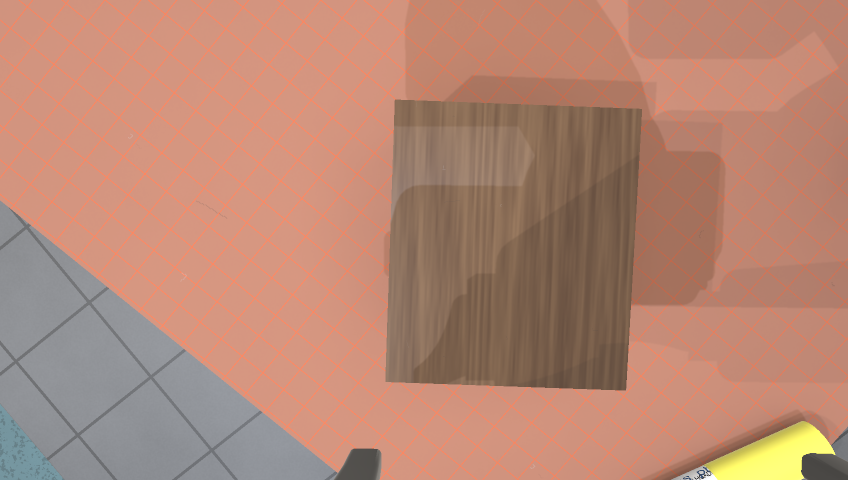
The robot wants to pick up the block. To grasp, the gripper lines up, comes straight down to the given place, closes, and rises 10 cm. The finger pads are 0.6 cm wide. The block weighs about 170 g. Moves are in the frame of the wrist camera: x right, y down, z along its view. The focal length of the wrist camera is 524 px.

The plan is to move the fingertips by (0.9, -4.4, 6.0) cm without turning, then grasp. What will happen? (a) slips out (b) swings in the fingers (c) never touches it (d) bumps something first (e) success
d

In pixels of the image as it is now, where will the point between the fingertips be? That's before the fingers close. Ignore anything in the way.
(557, 242)

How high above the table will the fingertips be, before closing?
3.0 cm

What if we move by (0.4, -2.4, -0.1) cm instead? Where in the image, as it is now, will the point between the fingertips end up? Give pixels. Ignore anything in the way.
(615, 344)

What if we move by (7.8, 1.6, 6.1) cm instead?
(777, 431)
